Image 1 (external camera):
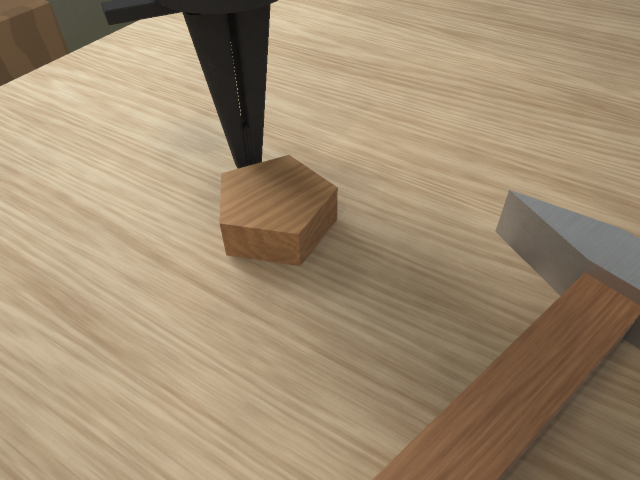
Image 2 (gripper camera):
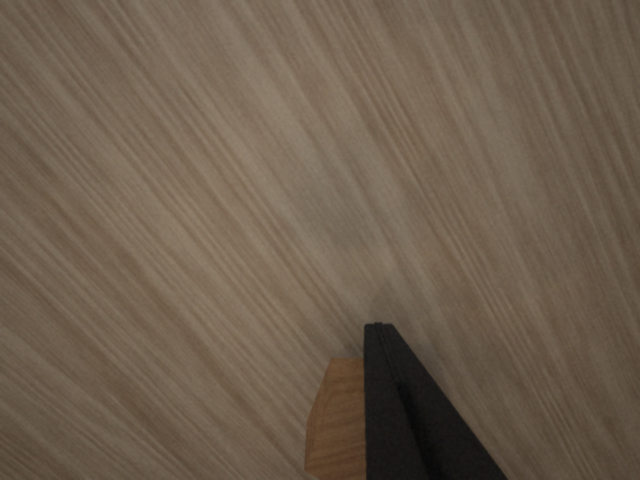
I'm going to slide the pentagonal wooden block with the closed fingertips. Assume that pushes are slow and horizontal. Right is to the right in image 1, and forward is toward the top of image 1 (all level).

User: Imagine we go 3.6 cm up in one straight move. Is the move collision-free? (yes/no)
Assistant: yes
